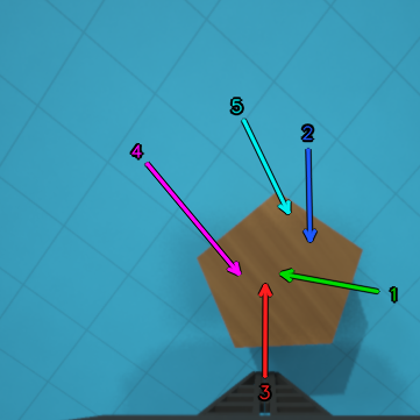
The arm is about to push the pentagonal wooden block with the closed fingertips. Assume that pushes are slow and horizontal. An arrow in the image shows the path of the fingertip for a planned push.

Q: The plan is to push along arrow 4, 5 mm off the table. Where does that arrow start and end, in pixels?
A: From (147, 163) to (238, 273)

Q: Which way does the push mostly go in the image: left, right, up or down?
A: down

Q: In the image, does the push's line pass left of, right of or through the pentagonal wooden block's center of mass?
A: Left of it

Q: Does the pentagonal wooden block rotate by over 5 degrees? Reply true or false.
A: true
